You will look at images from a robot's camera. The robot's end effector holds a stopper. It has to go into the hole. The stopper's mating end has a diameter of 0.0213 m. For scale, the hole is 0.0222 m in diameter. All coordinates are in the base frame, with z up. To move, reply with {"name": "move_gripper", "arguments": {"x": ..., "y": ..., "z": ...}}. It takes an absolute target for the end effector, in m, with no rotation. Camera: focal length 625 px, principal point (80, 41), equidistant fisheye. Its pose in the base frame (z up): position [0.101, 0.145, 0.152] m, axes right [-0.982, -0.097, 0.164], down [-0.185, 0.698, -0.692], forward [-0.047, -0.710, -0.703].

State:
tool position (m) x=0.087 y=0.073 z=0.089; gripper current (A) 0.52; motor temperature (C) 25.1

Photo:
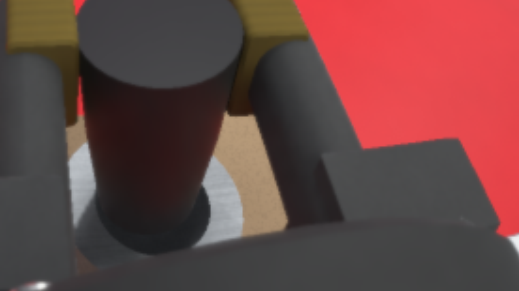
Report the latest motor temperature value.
25.1 C
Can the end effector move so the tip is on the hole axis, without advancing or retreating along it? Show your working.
Now at x=0.087 y=0.073 z=0.089
Move by x=-0.002 y=0.001 z=0.000
x: 0.087 - 0.002 = 0.085
y: 0.073 + 0.001 = 0.074
z: 0.089 + 0.000 = 0.089
Final answer: {"name": "move_gripper", "arguments": {"x": 0.085, "y": 0.074, "z": 0.089}}
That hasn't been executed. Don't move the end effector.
{"name": "move_gripper", "arguments": {"x": 0.087, "y": 0.073, "z": 0.089}}
